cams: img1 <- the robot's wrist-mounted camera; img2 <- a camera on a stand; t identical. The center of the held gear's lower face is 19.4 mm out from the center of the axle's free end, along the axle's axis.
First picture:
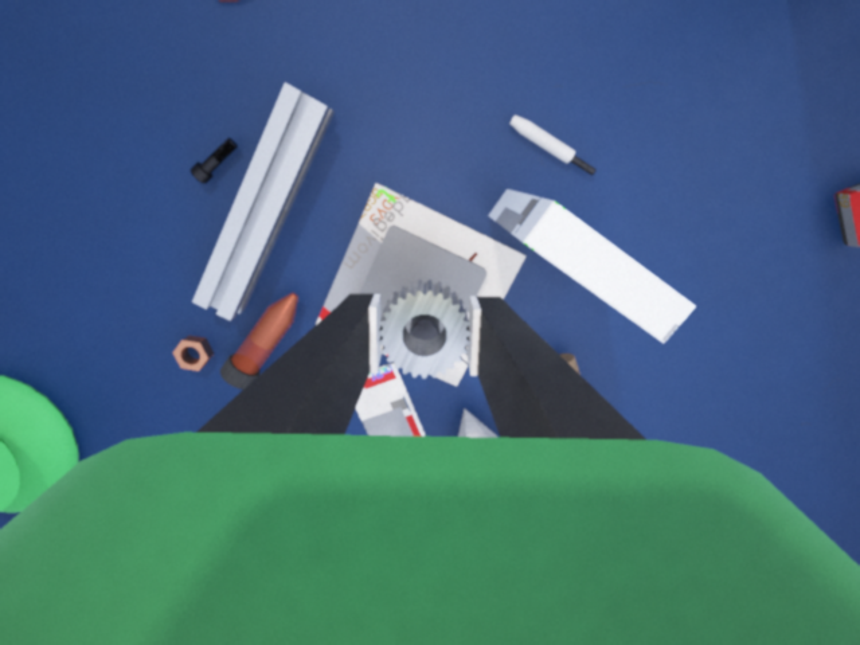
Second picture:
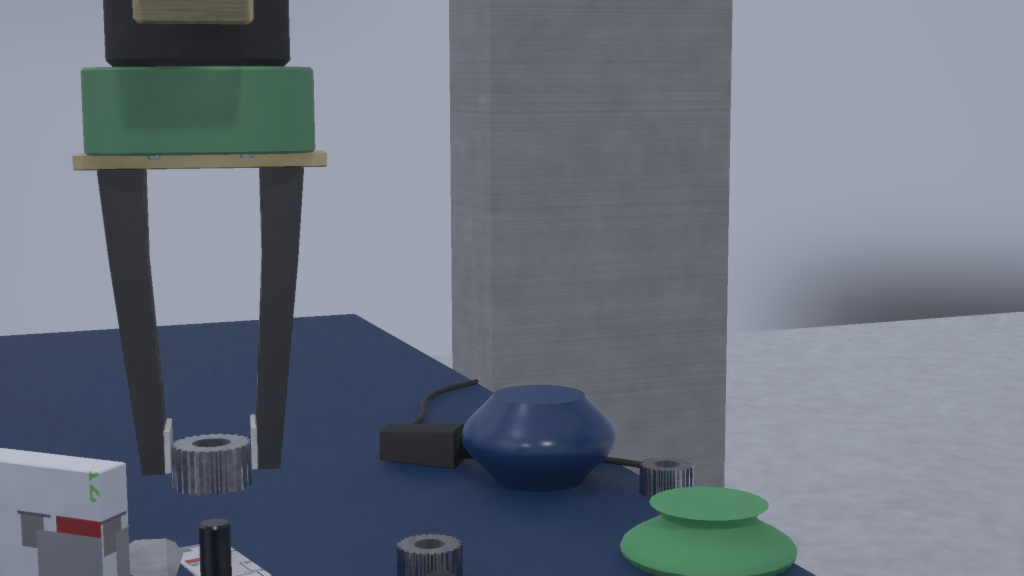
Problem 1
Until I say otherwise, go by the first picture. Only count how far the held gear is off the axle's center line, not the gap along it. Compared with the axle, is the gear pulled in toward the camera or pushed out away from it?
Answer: Pulled in

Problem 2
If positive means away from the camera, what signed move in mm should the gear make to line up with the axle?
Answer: +12.3 mm

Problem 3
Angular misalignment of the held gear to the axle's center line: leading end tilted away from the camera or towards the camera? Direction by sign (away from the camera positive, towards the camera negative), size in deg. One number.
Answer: -1
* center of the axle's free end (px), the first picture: [424, 335]
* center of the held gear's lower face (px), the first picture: [424, 320]
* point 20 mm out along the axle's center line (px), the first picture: [424, 352]
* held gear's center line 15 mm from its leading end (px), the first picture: [424, 333]
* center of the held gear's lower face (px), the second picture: [212, 484]
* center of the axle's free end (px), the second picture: [214, 522]
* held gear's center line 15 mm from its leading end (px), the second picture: [211, 448]
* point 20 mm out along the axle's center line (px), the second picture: [212, 475]
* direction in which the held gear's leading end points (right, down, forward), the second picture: [0.01, 0.99, 0.13]
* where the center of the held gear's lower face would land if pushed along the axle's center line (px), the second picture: [214, 531]
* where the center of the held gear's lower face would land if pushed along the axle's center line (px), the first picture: [425, 306]

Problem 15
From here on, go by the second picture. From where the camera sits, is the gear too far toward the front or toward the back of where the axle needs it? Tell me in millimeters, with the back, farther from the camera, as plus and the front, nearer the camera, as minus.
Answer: -12.3 mm

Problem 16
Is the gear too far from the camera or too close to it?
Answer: Too close to the camera, by 12.3 mm.
